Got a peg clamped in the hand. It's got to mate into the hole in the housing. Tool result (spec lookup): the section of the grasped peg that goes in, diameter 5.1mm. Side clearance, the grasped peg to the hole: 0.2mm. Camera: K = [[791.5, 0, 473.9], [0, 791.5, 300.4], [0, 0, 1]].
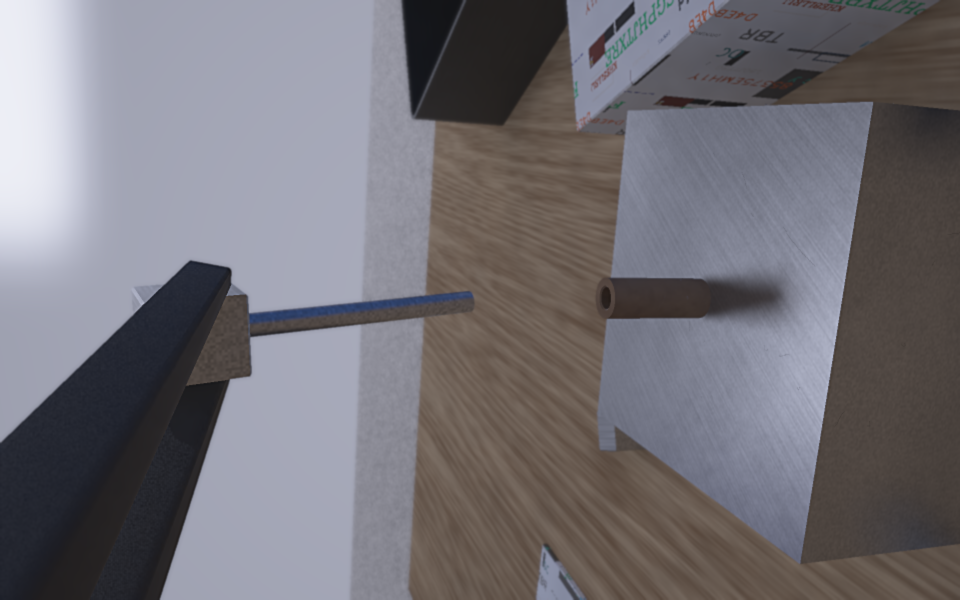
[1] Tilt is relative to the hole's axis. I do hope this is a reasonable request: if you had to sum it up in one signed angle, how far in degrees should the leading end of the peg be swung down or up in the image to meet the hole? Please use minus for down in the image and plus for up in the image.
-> -5°

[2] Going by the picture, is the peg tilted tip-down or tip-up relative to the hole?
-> tip-up
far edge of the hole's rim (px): (600, 298)
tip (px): (469, 301)
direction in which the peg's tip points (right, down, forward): [0.87, -0.09, 0.48]
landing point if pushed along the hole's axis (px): (603, 301)

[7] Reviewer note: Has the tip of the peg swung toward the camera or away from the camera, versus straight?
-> The tip has swung 11° away from the camera.

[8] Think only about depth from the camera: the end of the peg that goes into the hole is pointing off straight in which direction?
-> Away from the camera
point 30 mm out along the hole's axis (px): (490, 297)
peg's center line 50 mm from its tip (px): (254, 324)
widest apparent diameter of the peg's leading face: 22 px
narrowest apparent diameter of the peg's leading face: 10 px
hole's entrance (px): (605, 298)
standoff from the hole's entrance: 35.0 mm
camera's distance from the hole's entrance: 19.8 cm
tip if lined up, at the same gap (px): (470, 297)
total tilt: 12 deg
